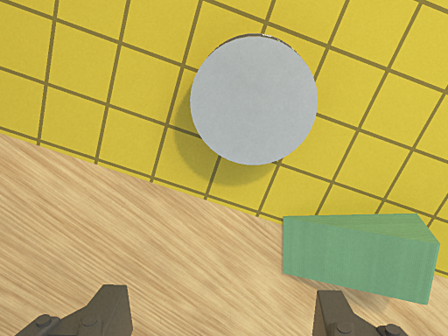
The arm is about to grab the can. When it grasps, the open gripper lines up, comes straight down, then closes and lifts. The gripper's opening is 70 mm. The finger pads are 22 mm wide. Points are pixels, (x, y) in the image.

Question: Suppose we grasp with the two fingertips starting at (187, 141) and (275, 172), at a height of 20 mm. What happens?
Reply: A finger catches its edge, and pushes it aside.
